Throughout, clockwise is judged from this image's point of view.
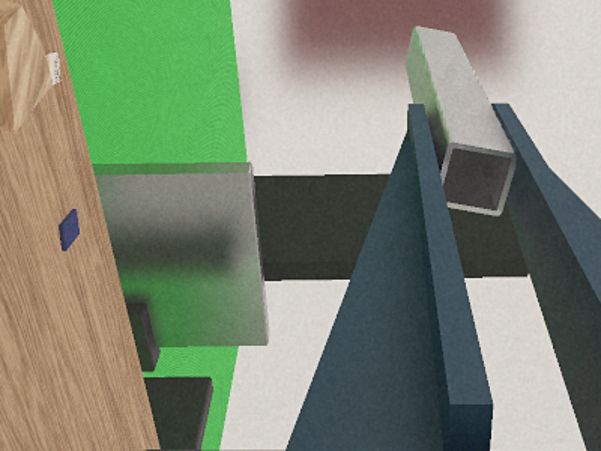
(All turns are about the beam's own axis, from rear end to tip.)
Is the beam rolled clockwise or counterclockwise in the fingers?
clockwise
